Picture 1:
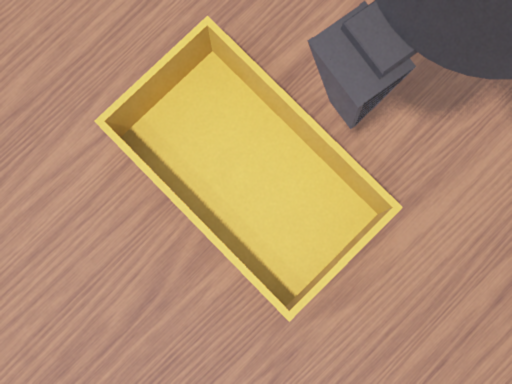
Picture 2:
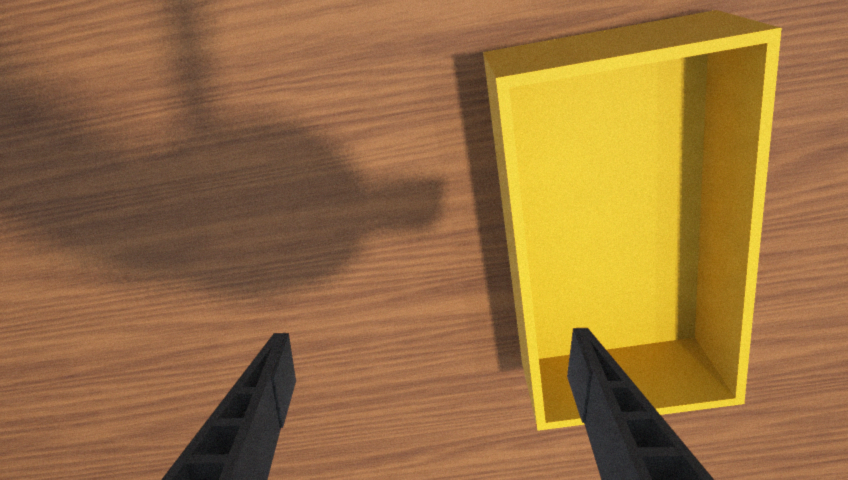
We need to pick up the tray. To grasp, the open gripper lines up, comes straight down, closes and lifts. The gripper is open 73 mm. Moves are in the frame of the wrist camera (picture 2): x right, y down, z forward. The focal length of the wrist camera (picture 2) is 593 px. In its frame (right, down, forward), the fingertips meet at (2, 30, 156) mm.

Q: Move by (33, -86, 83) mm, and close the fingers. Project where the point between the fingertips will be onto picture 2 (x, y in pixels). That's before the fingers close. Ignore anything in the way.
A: (509, 102)

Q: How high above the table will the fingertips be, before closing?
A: 10 mm

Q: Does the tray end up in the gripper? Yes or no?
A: Yes
